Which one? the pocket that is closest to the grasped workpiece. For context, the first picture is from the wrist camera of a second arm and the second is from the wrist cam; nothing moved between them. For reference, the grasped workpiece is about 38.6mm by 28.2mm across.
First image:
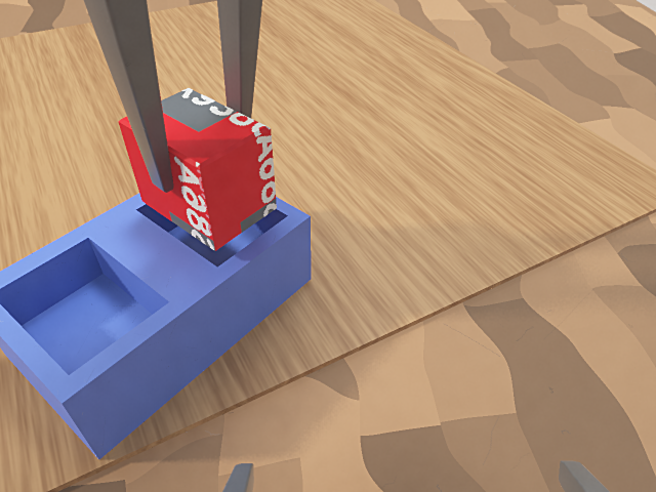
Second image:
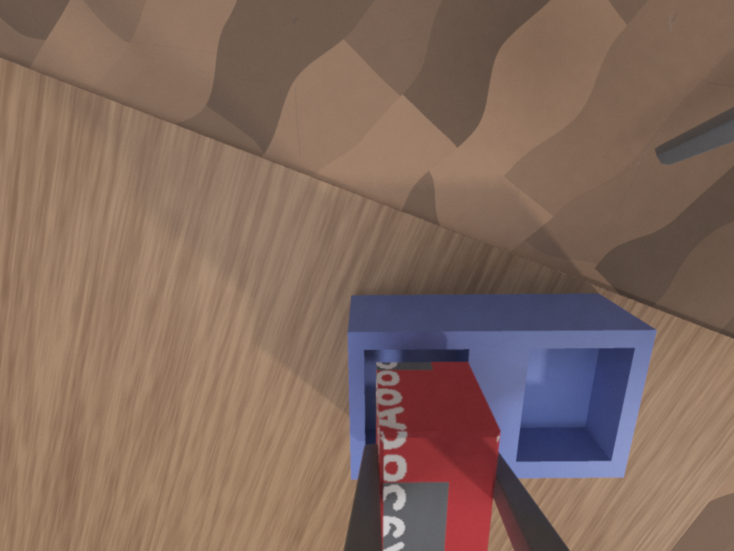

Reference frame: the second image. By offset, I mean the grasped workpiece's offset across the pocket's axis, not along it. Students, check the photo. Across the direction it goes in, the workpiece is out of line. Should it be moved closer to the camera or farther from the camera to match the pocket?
Farther

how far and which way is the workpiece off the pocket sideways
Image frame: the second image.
1.3 mm right
